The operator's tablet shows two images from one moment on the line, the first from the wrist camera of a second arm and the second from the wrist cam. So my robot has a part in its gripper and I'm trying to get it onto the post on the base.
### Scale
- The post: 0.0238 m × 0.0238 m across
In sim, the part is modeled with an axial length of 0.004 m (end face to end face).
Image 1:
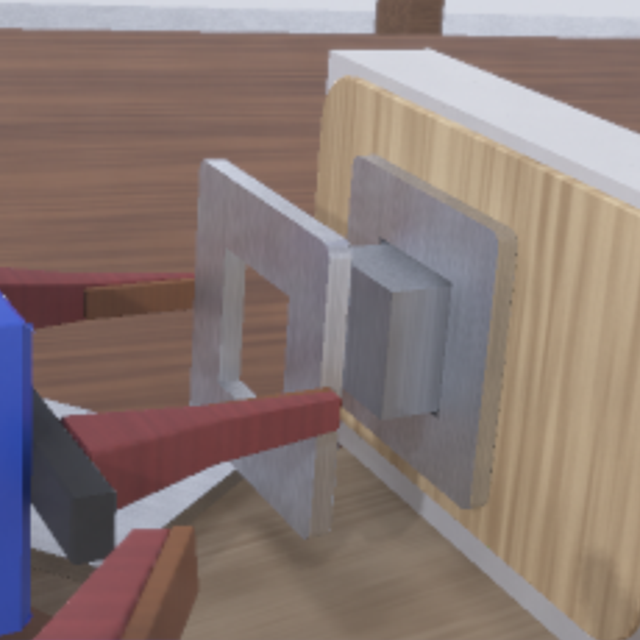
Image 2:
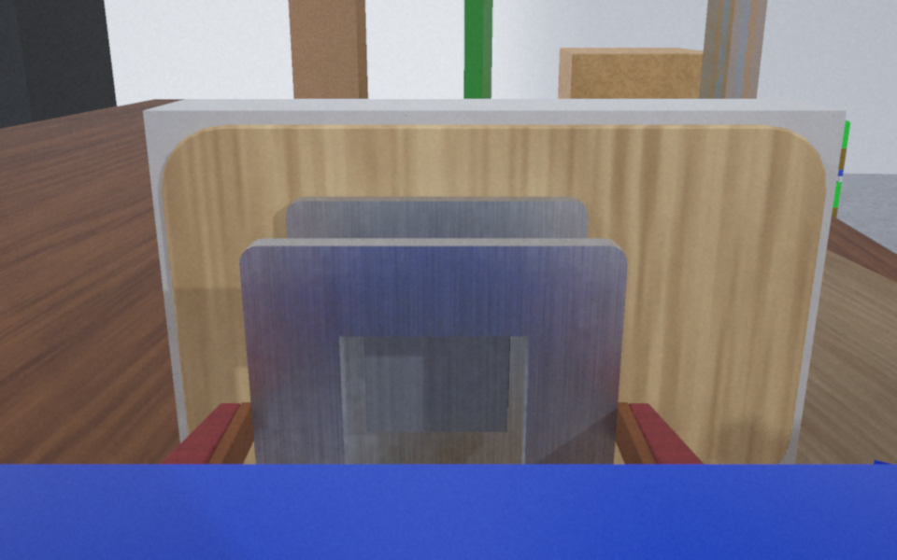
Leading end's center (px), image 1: x=273, y=339
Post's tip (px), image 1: x=354, y=332
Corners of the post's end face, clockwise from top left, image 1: x=328, y=248, x=392, y=292, x=381, y=420, x=320, y=369
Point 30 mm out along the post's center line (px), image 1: x=195, y=352
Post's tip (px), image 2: x=436, y=367
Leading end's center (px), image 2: x=434, y=408
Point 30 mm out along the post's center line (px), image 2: x=433, y=463
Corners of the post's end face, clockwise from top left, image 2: x=362, y=300, x=510, y=300, x=507, y=432, x=367, y=432
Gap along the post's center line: 15.7 mm
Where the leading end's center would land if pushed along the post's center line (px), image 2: x=436, y=364
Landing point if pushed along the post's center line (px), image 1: x=354, y=329

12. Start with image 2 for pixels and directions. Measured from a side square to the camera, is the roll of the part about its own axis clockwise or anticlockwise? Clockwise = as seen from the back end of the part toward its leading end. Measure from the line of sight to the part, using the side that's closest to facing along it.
Anticlockwise

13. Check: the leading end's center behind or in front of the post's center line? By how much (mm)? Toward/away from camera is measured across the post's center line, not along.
In front, 0.6 mm

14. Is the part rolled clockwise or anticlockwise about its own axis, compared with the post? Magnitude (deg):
0°
